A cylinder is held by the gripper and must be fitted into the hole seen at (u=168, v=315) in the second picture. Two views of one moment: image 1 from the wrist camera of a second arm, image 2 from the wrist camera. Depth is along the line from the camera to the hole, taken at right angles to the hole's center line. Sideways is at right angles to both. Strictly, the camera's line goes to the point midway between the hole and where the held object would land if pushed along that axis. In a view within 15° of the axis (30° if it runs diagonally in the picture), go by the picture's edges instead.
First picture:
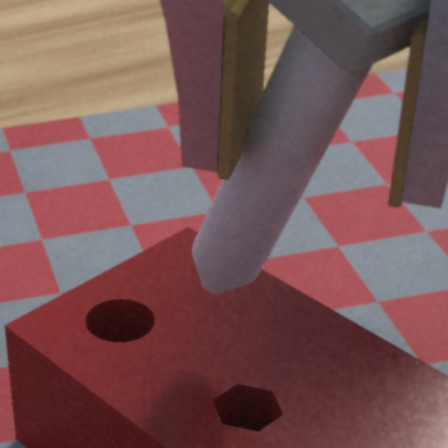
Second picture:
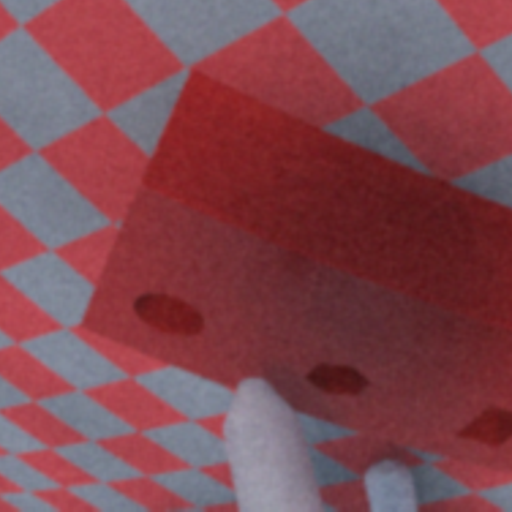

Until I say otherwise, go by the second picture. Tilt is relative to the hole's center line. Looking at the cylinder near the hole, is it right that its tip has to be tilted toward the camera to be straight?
No
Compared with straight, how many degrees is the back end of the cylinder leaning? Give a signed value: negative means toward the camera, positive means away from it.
+3°
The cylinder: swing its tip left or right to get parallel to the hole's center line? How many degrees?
right, 22 degrees
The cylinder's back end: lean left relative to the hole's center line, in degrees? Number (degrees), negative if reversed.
-22
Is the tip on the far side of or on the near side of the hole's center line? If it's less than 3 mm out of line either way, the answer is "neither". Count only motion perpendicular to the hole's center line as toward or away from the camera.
near side
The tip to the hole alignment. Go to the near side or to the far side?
far side
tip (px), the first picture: [213, 282]
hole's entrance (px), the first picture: [120, 320]
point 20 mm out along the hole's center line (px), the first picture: [116, 193]
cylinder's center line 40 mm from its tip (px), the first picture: [331, 48]
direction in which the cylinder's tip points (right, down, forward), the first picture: [-0.20, 0.61, 0.77]
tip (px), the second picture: [252, 384]
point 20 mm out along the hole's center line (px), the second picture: [127, 448]
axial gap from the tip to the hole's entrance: 8.9 mm
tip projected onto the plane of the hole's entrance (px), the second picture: [265, 325]
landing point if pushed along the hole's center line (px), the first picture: [212, 337]
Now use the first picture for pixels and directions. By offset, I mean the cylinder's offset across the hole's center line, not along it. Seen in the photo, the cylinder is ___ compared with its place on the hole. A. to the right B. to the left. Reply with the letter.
A
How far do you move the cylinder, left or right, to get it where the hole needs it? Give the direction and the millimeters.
12.1 mm left
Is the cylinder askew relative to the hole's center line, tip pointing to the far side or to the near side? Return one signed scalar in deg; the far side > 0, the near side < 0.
16
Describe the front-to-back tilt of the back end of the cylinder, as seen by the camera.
Leaning toward the camera
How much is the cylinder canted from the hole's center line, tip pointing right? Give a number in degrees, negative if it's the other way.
-15
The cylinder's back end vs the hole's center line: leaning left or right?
right
